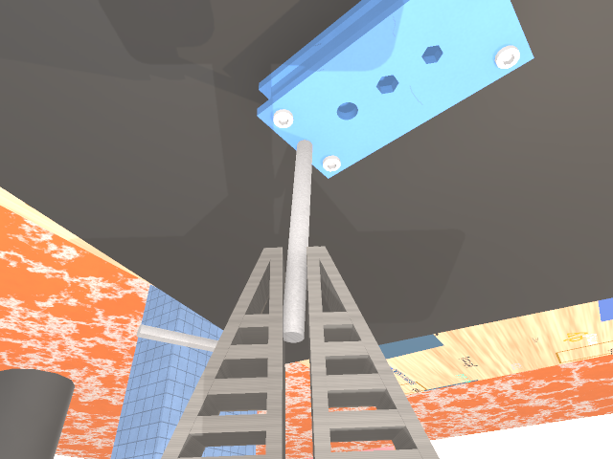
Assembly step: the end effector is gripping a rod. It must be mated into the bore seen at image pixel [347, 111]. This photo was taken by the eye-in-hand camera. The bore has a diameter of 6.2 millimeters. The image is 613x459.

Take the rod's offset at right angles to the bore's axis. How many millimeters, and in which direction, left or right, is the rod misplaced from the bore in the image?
13.9 mm, left
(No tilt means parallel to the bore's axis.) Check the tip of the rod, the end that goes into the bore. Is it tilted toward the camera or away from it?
Away from it
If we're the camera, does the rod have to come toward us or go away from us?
toward us
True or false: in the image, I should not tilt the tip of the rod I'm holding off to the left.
False
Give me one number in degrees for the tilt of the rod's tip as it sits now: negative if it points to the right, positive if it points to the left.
-3.6°
